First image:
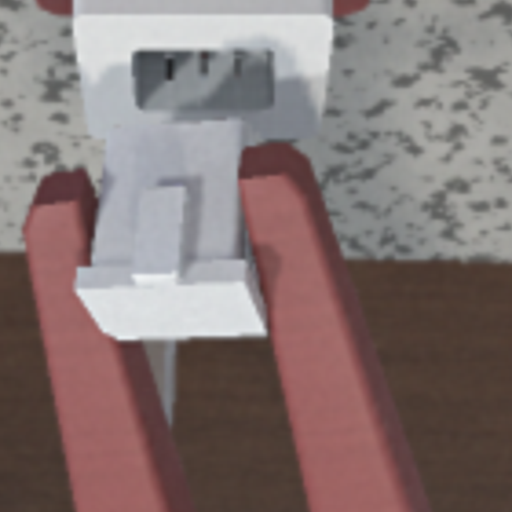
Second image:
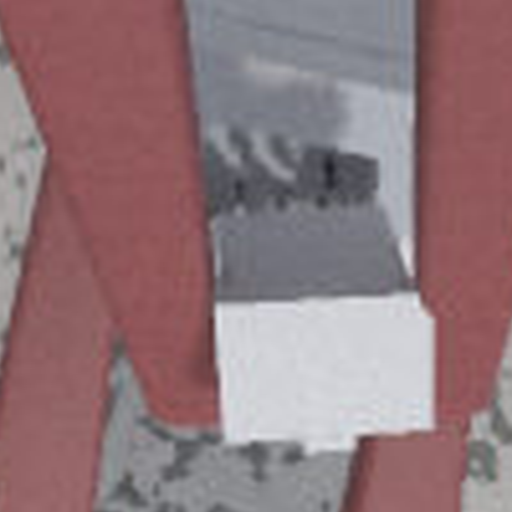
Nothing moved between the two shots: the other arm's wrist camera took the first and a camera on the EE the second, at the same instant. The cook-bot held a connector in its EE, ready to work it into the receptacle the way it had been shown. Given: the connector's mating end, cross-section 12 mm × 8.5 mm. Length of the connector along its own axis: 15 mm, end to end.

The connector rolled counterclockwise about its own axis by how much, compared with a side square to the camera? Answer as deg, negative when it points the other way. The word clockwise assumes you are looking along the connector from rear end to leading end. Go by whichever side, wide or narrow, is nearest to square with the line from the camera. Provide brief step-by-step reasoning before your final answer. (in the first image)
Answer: Across its leading end, its midline runs from [119, 154] to [258, 145]
Square to the camera, that would run from [116, 142] to [259, 157]
So it's rolled about 17° counterclockwise
=> +17

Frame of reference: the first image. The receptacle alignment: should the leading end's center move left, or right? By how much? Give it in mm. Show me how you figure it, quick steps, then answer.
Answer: Leading end at [188, 149], receptacle at [204, 81]
Gap along the axis ≈ 7.8 mm
Pushed straight in, it lands at [187, 71]
Its miss has a component of 16.5 px left
Scale that way ≈ 11.6 px/mm
Offset = 16.5 / 11.6 = 1.4 mm
=> Right, 1.4 mm

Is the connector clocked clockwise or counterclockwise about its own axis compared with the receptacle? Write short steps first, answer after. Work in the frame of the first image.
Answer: Across its leading end, its midline runs from [119, 154] to [258, 145]
Matched to the receptacle, that would run from [116, 144] to [259, 154]
So it's rolled about 13° counterclockwise
=> Counterclockwise

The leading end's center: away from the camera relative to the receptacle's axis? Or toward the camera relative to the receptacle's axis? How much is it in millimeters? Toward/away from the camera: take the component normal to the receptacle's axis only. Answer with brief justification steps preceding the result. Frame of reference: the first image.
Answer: The first image: leading end at [188, 149], receptacle at [204, 81]
The second image: leading end at [303, 270], receptacle at [285, 204]
Let g be the gap along the axis, d the offset away from the first image's camera, and s the offset to the right in the first image
s ≈ -1.4 mm
In the first image it looks 5.6 mm out along the axis: 0.81 g + 0.58 d = 5.6
In the second image it looks 4.1 mm out along the axis: 0.34 g - 0.92 d - 0.19 s = 4.1
Solving: g = 7.8 mm, d = -1.3 mm
=> Toward, 1.3 mm
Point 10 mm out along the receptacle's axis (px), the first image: [205, 180]
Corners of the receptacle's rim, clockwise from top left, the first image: [130, 49], [277, 49], [273, 110], [135, 110]
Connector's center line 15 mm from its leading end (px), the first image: [173, 309]
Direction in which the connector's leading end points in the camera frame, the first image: [0.06, -0.93, 0.37]
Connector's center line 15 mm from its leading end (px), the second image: [326, 367]
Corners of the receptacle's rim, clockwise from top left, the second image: [208, 120], [383, 159], [358, 283], [190, 248]
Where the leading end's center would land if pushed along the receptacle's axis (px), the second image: [301, 227]

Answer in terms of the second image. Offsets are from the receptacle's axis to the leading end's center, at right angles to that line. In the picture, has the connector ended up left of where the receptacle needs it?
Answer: No

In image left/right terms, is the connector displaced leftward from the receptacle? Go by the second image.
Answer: No

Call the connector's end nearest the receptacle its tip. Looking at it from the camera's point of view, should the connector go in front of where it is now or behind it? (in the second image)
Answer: front
